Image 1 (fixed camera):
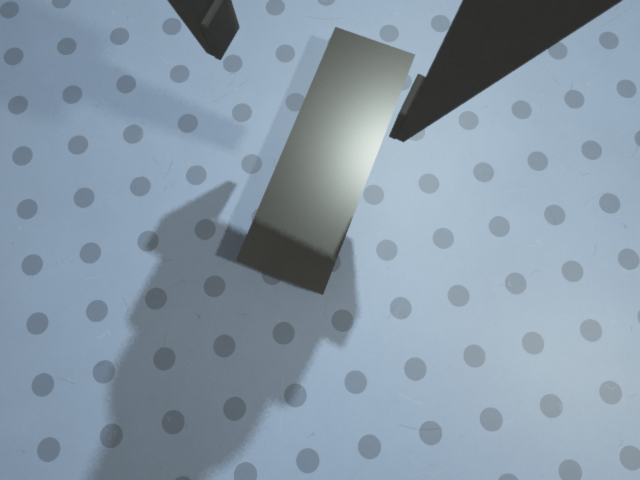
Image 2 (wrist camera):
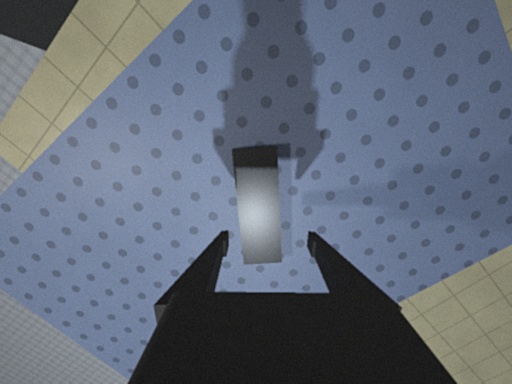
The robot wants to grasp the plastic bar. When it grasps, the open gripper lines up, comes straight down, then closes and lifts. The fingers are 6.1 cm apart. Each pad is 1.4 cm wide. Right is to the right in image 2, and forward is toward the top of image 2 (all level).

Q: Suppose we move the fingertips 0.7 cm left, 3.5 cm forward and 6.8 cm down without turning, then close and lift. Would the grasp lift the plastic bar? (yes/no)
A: yes

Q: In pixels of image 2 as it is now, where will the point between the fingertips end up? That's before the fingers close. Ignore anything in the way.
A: [258, 174]

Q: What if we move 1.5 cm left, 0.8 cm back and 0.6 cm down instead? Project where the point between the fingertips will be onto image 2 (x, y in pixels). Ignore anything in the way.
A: [248, 243]

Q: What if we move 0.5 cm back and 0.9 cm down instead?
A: [267, 237]

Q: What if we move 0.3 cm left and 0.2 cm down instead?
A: [264, 236]

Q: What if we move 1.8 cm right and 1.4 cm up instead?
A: [294, 248]

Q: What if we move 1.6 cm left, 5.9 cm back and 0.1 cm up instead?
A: [248, 299]

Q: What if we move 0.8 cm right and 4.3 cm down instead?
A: [273, 215]
